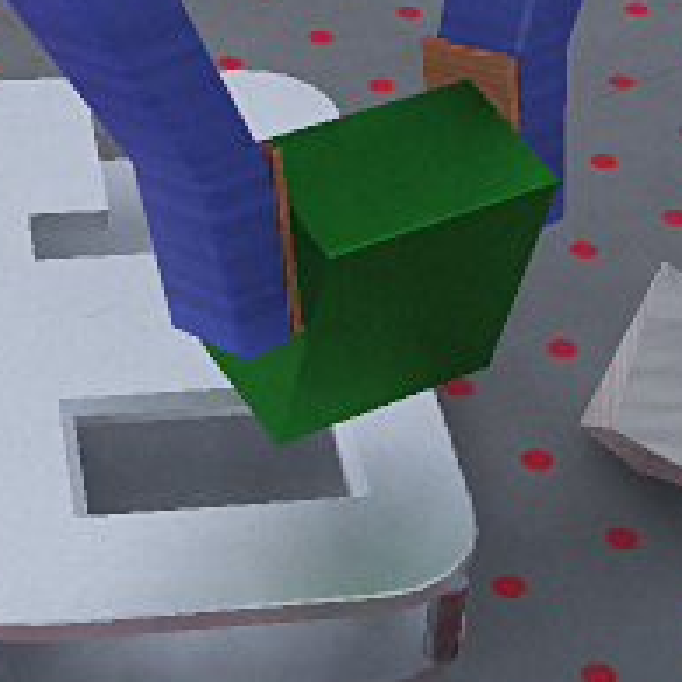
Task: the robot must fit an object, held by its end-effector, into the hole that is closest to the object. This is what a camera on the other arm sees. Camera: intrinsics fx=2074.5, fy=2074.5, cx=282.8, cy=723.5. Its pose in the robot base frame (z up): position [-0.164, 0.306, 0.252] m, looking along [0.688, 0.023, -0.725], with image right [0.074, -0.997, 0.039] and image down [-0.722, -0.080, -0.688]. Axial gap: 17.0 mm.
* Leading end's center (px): (345, 355)
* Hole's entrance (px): (211, 446)
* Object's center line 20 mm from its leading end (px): (377, 246)
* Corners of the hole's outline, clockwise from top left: (73, 407), (326, 389), (353, 487), (88, 506)
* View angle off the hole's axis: 51.1 deg
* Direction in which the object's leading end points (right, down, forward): [-0.18, 0.54, 0.82]
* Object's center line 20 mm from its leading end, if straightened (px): (354, 226)
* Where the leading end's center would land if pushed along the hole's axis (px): (337, 455)
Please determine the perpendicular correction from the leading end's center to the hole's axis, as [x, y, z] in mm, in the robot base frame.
[-0.1, 17.6, 0.0]
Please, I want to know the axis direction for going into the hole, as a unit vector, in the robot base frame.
[0.00, 0.00, -1.00]
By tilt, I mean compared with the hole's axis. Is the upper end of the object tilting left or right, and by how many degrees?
Right, 8.4 degrees
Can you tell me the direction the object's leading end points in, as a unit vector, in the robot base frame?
[0.16, 0.15, -0.97]
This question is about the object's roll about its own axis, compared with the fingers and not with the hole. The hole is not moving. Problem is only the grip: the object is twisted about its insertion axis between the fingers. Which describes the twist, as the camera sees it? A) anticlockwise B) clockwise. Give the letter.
B
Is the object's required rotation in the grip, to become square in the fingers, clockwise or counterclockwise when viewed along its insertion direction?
Counterclockwise
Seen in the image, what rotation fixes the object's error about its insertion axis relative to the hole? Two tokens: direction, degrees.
clockwise 24.5
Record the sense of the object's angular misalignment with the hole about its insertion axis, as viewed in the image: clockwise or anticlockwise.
anticlockwise
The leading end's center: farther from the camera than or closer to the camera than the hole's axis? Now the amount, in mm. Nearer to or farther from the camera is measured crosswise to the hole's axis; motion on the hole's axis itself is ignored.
0.8 mm closer
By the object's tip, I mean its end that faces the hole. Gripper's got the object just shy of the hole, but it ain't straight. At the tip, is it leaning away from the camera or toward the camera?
Away
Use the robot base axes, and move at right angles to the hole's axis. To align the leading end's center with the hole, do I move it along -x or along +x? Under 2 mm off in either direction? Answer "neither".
neither
